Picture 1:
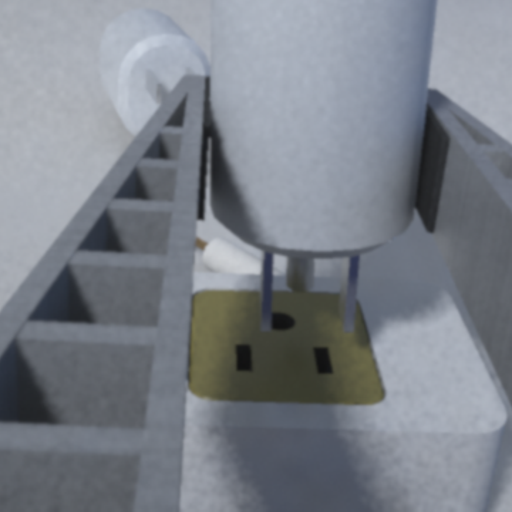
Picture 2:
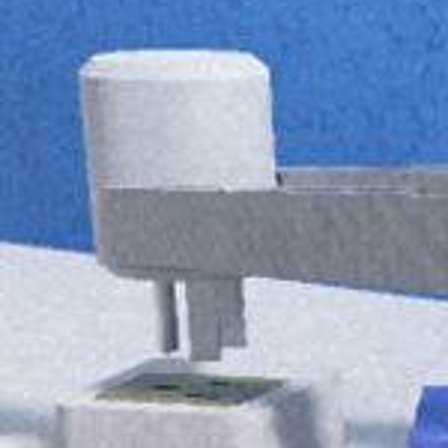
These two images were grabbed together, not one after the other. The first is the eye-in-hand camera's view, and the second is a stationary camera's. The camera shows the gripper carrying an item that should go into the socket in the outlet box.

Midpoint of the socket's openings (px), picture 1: (281, 340)
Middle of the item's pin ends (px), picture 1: (302, 305)
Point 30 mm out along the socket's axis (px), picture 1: (295, 173)
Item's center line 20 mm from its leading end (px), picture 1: (308, 192)
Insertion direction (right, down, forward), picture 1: [-0.05, 0.92, 0.39]
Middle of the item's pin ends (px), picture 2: (195, 352)
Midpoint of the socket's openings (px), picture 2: (191, 389)
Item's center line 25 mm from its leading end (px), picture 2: (186, 230)
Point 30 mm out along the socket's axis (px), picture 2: (182, 241)
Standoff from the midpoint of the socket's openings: 7.0 mm
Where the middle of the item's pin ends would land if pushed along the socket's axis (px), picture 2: (198, 386)
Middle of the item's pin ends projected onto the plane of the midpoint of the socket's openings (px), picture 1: (299, 341)
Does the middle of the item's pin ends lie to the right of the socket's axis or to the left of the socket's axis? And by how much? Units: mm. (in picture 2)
1.3 mm right
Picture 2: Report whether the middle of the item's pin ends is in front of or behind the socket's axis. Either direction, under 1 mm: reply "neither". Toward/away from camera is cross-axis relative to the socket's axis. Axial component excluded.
Behind
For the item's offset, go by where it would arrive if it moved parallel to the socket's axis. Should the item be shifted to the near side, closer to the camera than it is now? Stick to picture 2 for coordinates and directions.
Yes
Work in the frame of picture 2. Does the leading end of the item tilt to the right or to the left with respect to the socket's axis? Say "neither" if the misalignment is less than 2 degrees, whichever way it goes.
neither
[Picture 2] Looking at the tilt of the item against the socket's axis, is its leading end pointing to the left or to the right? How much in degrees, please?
1 degree right
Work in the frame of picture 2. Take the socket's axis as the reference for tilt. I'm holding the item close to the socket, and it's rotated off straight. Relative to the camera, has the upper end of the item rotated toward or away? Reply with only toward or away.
toward
